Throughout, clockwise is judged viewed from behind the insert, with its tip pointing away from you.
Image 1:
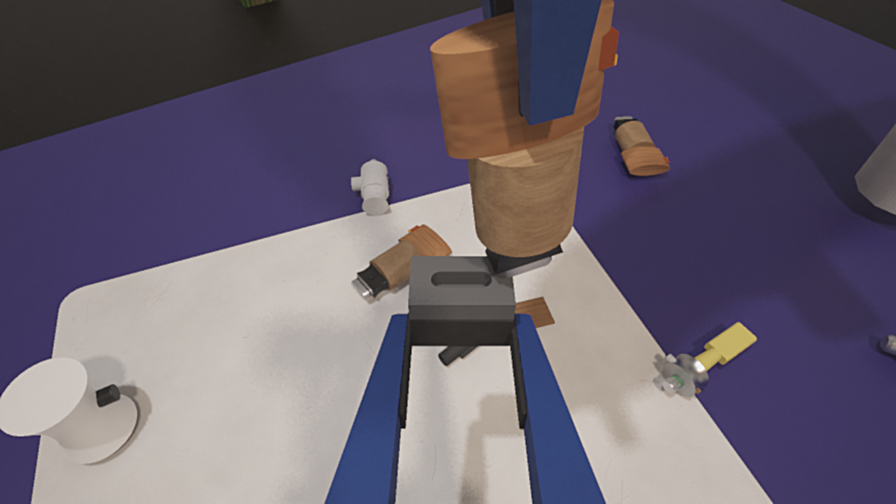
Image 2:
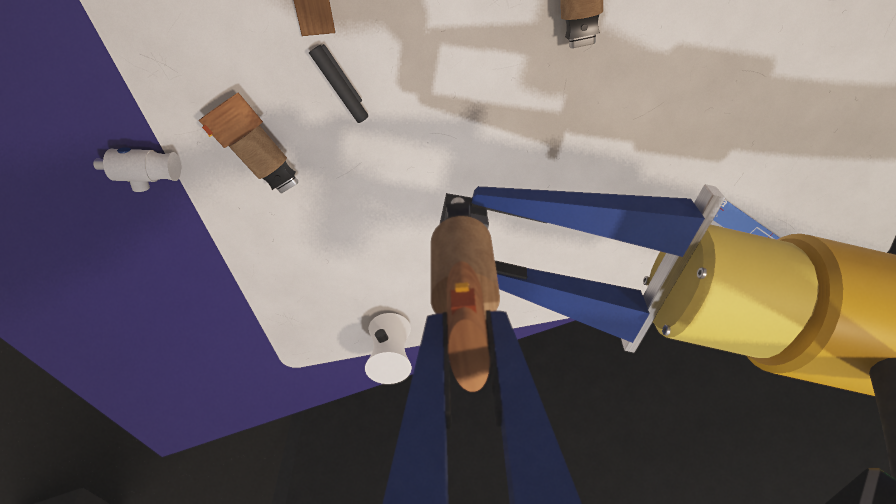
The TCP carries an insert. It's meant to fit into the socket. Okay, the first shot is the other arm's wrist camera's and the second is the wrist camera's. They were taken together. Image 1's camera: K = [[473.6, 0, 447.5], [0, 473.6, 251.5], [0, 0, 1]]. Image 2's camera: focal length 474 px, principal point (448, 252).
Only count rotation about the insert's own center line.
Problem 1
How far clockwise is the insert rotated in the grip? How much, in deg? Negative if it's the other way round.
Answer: -3

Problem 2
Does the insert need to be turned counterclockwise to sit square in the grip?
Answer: No
